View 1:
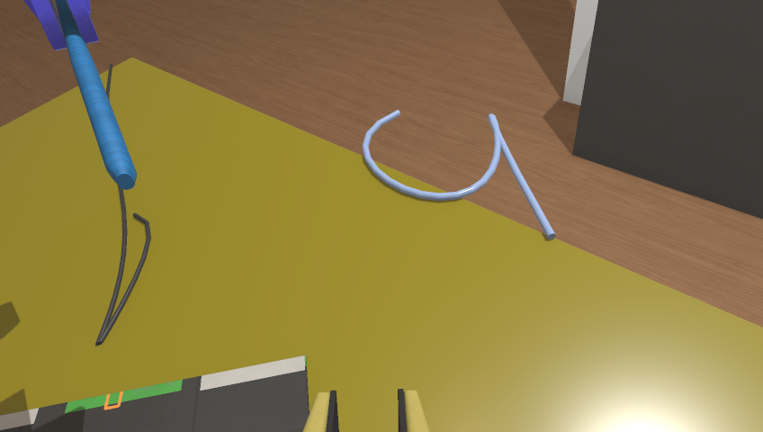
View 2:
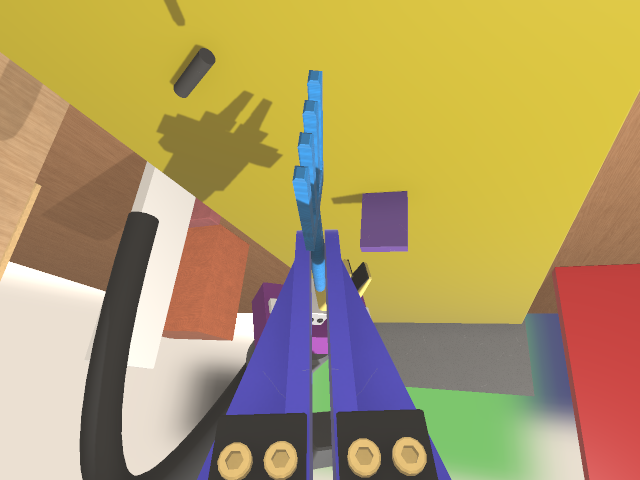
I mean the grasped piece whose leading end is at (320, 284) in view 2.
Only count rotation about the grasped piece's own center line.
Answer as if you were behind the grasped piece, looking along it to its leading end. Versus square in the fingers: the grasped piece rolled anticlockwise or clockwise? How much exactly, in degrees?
Clockwise, 8°

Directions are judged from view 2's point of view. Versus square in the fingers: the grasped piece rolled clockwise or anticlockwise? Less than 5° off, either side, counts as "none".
Clockwise

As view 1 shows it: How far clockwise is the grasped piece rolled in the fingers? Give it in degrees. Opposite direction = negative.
-8

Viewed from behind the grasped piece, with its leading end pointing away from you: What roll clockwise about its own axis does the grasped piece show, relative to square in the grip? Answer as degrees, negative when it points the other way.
+8
